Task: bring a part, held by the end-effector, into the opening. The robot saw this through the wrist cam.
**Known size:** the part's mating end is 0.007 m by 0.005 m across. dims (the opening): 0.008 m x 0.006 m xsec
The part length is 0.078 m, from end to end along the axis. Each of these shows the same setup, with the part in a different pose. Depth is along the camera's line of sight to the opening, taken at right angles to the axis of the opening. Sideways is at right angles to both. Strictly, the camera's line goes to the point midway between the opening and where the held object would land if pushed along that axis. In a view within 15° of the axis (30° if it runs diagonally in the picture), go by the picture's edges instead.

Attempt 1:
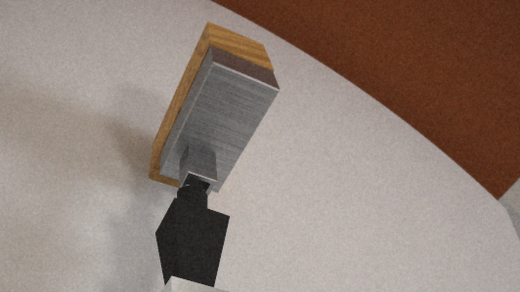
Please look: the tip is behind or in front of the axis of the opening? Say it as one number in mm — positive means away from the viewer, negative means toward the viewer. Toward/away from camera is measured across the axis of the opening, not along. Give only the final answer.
-0.3

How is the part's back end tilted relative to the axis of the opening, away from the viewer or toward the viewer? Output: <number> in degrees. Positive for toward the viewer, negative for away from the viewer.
-1.2

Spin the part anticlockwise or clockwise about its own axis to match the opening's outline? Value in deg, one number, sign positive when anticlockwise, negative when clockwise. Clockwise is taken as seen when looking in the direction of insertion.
1.0

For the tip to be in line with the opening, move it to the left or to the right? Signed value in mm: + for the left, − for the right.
-1.9

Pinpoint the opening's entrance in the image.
(197,186)

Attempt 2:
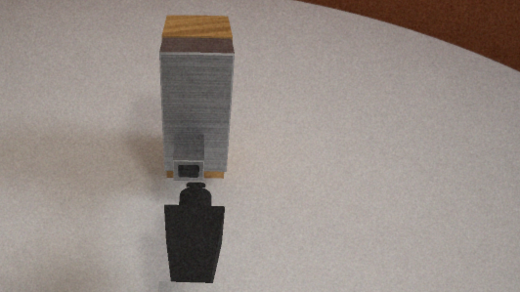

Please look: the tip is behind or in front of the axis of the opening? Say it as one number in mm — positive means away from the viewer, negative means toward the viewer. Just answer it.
2.3

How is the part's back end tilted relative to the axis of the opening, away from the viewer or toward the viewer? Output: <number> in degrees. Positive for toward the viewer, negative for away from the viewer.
-0.8

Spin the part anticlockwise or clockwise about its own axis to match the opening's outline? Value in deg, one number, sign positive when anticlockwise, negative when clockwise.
0.0

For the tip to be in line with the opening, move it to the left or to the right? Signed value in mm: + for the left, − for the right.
2.9

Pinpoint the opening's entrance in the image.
(188,171)

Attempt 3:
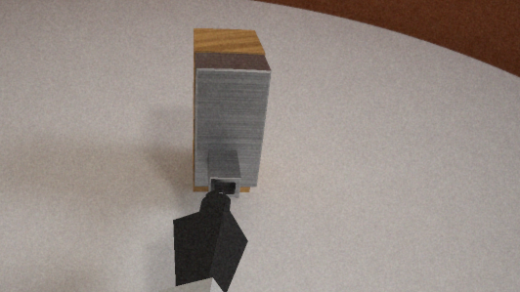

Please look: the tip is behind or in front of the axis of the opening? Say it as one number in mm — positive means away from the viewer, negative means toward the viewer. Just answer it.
0.4

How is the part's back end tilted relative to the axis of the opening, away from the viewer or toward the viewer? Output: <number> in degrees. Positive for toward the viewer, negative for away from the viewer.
2.1

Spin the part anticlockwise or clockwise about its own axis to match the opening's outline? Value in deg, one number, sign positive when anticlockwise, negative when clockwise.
-29.7

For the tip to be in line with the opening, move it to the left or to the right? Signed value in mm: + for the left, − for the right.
-3.1

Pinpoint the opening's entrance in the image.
(224,188)

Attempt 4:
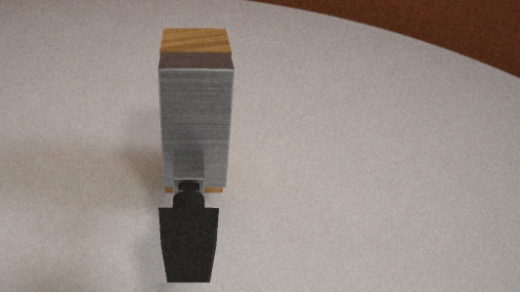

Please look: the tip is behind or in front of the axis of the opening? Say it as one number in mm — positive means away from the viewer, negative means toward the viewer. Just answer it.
0.0

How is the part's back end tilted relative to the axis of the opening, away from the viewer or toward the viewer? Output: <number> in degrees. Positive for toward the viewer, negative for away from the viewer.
0.0

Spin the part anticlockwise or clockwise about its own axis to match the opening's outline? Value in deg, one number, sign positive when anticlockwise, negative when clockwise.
0.0

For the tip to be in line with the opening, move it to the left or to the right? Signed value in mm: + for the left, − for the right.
0.0

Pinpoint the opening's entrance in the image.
(188,189)

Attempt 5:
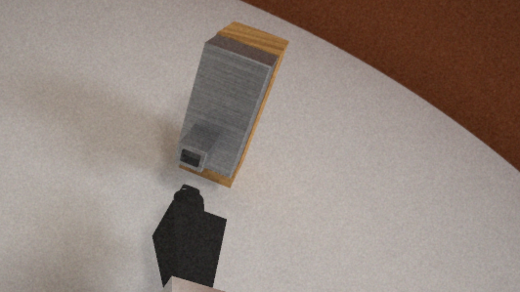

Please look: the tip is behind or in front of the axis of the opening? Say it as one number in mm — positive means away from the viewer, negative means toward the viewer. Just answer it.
4.0

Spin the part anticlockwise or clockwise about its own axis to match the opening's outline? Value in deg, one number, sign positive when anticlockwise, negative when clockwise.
12.0

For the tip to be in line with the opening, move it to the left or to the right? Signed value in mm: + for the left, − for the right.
6.4

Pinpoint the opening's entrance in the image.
(190,158)

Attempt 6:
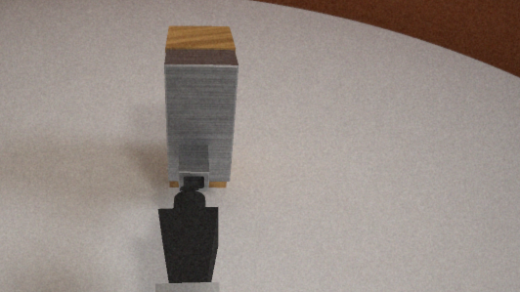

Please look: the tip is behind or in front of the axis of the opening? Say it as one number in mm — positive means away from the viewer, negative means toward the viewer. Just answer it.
0.0

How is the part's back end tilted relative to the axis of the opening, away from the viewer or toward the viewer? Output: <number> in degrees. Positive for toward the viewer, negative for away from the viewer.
0.0

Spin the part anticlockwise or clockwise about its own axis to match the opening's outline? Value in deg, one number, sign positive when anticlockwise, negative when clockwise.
-3.0

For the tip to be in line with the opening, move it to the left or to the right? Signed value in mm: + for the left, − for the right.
-1.6

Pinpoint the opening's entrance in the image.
(193,182)

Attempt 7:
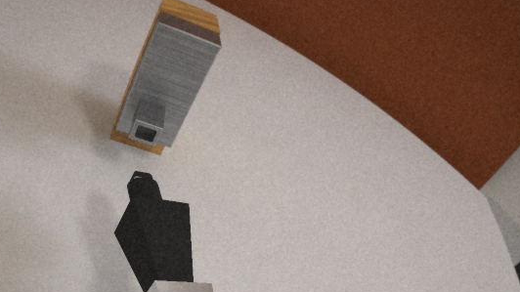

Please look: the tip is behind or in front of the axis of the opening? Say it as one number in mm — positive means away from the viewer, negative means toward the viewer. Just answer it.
1.4

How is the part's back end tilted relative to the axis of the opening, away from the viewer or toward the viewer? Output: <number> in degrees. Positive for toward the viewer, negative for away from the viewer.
-4.8

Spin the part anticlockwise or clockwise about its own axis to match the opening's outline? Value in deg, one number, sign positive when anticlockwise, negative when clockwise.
2.9

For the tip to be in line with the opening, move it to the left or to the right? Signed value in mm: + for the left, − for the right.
0.4

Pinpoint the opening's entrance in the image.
(145,133)

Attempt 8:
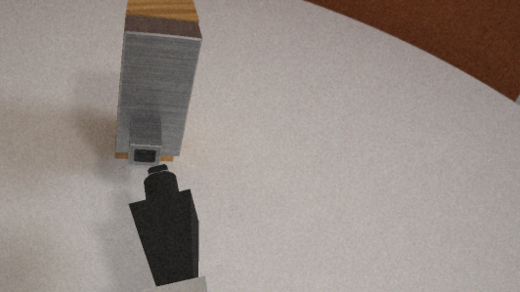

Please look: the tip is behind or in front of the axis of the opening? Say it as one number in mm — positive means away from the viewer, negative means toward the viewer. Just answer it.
0.5

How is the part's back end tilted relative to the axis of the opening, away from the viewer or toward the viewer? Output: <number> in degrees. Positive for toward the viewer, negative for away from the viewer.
-4.6

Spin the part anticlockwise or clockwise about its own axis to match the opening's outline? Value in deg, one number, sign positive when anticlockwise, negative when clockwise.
-19.8

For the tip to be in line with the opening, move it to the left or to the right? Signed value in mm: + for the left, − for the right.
4.7

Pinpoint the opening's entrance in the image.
(144,155)
